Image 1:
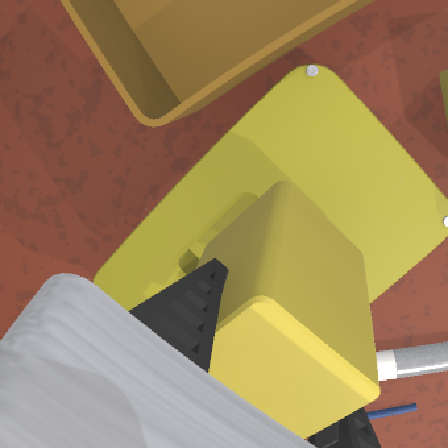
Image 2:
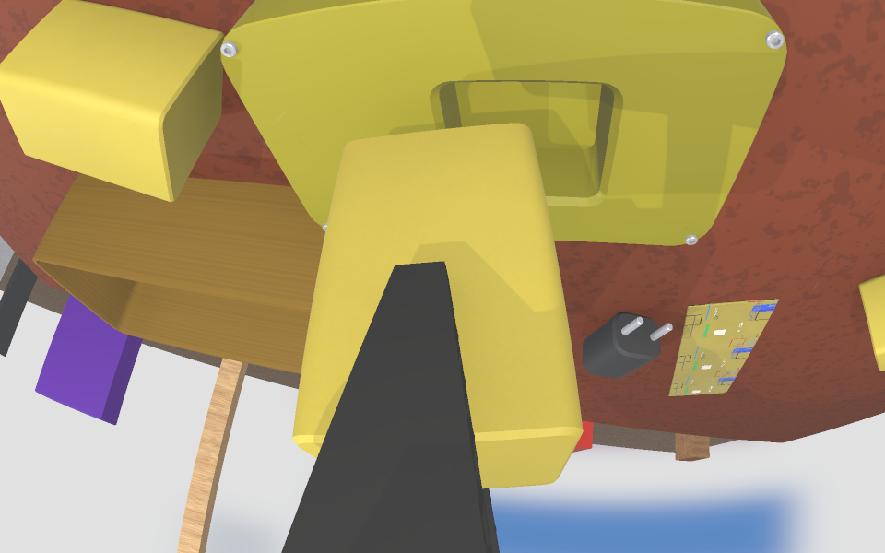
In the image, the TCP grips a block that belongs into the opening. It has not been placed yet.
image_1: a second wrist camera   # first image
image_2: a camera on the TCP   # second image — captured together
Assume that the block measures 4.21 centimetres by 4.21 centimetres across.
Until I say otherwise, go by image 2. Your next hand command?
Tilt the block's rear end 8° left and 6° away from the camera, pivoting on its tip. Move the block 19 mm right and 1 mm towards the camera. Then push it straight in.
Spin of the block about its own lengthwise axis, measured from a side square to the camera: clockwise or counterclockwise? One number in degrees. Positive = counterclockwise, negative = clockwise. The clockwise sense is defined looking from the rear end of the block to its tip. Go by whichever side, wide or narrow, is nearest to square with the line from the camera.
7
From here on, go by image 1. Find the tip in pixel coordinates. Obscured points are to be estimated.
(283,253)
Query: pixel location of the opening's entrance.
(247,267)
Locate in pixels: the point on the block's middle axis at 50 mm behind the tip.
(270,349)
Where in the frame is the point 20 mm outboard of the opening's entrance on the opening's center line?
(241,288)
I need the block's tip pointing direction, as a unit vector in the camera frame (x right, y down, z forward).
[0.01, -0.46, 0.89]
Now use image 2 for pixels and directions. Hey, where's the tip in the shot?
(446,195)
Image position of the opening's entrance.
(527,150)
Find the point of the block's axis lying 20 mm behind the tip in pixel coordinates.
(446,260)
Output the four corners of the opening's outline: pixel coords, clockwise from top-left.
(435,88), (617,90), (598,203), (457,199)
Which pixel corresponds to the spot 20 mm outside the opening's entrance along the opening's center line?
(525,209)
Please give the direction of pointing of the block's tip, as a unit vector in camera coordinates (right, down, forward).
[0.00, -0.82, 0.58]
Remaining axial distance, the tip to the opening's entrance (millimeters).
17 mm
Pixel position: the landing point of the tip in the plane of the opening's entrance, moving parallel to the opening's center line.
(454,146)
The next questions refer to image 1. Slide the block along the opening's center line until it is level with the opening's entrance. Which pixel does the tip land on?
(284,237)
